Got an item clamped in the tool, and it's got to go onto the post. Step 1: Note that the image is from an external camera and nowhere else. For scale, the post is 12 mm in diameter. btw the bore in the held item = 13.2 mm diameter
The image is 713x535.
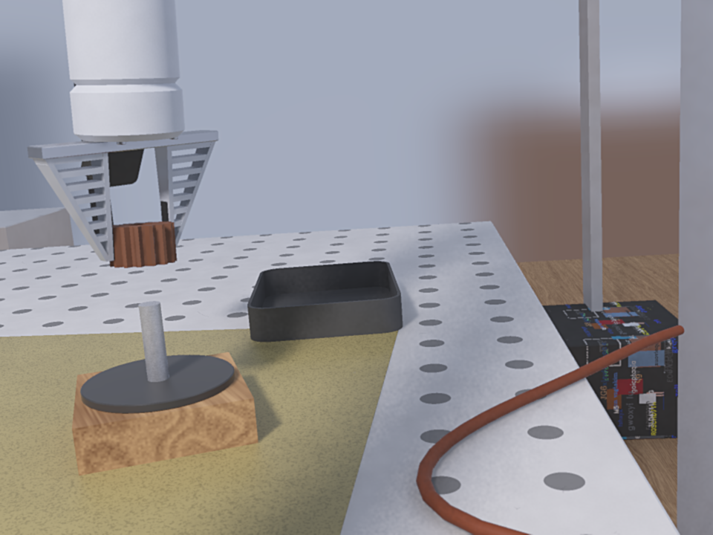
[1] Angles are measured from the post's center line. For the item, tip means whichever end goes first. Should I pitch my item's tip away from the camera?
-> Yes.

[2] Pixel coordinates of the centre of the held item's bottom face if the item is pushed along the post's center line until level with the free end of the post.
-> [148, 301]

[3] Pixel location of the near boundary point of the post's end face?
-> [149, 306]

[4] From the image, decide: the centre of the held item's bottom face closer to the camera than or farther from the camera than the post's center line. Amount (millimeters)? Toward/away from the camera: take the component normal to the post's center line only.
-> Unclear from this view: probably between 2.0 mm farther and 13.0 mm farther. A closer look or another angle would help.

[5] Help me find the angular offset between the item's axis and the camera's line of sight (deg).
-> 84°

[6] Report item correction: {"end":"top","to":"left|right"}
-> {"end":"top","to":"left"}

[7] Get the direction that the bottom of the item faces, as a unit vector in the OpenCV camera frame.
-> [0.05, 0.99, 0.13]

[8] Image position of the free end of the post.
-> [149, 303]

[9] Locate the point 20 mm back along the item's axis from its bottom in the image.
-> [140, 227]

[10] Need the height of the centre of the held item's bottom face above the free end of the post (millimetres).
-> 22.1 mm

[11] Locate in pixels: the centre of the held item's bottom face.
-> [143, 263]

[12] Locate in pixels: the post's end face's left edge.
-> [138, 305]
